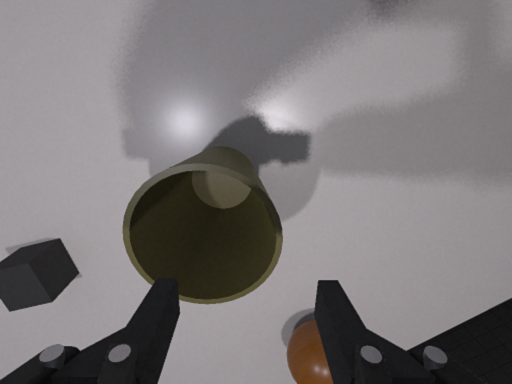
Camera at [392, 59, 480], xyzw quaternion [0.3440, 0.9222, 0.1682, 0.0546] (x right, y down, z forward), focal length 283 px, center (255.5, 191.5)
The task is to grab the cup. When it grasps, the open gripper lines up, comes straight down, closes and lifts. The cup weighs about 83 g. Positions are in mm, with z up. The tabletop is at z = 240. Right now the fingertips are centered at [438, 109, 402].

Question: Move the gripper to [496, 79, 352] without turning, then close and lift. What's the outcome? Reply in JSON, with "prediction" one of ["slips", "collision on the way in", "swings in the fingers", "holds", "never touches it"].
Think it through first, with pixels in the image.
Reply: Open fingertips: [81, 255] and [171, 256]
Their height above the table: 112 mm
Way in: clear.
Between the pads: nothing. They close 5 mm short of it.
Answer: {"prediction": "never touches it"}

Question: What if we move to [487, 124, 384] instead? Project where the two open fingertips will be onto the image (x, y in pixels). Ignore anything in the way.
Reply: [135, 347] and [239, 347]

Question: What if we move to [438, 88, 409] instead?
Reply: [120, 270] and [279, 272]

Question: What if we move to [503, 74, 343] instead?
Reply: [77, 247] and [162, 248]

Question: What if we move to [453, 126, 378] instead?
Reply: [195, 302] and [300, 303]

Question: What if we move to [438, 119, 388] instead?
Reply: [204, 287] and [322, 288]

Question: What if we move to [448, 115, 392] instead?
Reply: [178, 300] and [298, 301]

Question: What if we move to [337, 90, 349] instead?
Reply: [344, 53] and [454, 56]
